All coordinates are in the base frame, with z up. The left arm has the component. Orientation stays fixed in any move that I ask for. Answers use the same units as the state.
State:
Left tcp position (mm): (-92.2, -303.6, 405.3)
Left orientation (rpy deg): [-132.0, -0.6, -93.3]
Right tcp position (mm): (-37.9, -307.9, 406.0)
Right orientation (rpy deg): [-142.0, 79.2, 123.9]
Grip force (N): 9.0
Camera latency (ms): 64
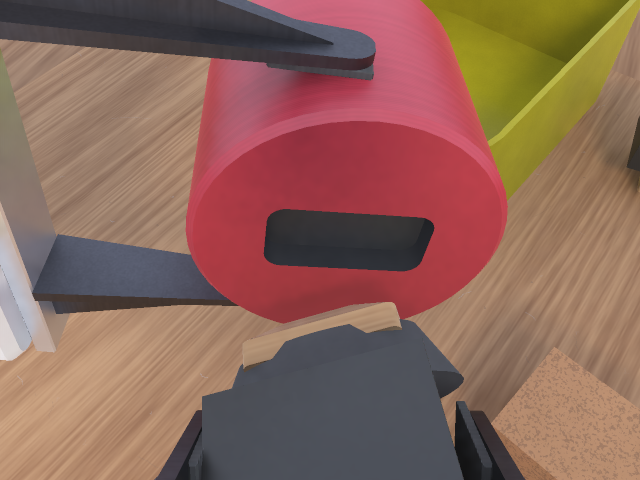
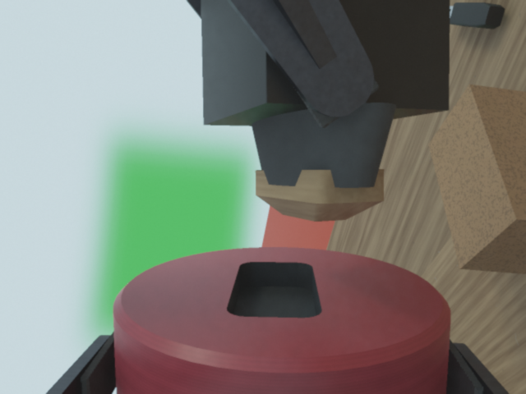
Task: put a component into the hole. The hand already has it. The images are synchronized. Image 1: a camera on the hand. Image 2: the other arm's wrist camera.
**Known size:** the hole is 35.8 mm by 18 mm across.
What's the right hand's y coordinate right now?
-307.9 mm
